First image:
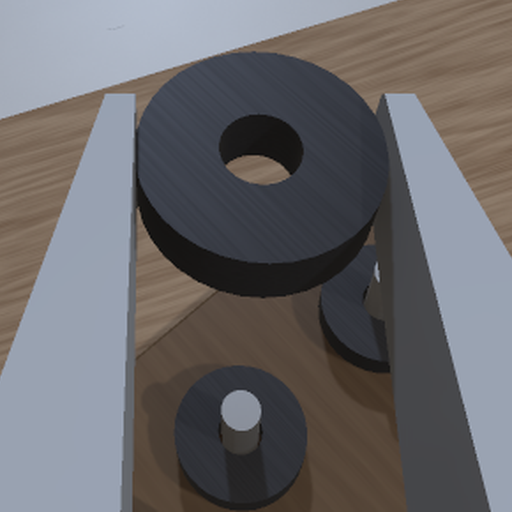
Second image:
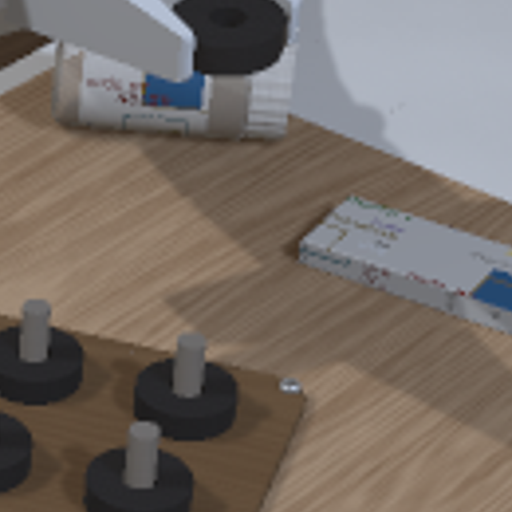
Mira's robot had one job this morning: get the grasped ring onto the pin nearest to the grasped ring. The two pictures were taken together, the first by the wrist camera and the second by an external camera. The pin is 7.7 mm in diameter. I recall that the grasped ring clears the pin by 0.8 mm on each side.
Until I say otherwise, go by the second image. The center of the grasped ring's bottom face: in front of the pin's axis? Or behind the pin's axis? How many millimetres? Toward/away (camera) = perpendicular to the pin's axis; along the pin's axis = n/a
In front, 1 mm
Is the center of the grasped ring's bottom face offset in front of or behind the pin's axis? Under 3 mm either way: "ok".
ok
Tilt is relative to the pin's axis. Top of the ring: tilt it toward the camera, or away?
Away
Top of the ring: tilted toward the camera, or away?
Toward
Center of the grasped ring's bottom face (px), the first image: (255, 188)
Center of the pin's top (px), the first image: (241, 410)
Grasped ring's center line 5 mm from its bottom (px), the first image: (258, 164)
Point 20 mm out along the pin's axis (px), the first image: (242, 377)
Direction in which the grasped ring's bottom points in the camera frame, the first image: [0.00, 0.62, 0.79]
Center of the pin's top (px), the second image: (192, 340)
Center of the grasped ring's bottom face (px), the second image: (225, 47)
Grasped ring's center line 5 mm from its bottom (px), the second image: (226, 29)
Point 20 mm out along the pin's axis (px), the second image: (199, 276)
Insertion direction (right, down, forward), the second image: [0.04, 0.78, 0.63]
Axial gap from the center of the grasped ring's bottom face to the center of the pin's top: 86 mm
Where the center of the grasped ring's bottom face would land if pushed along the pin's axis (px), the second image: (191, 342)
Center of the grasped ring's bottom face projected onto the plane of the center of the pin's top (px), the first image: (245, 405)
